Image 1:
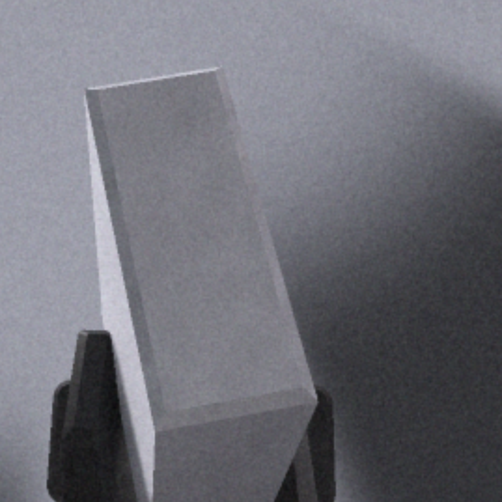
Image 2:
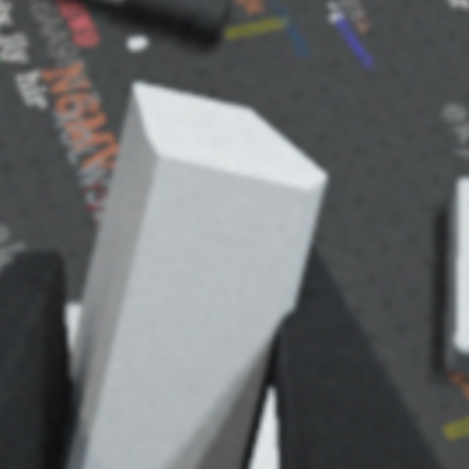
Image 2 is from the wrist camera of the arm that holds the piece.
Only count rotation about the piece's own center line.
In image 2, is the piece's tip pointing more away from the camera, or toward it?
Away
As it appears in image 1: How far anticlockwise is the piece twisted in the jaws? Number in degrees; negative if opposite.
15
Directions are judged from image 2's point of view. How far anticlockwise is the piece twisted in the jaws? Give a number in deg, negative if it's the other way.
-15
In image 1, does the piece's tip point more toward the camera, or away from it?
Toward
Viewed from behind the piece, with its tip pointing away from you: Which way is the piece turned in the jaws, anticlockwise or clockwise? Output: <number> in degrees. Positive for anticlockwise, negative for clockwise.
-15
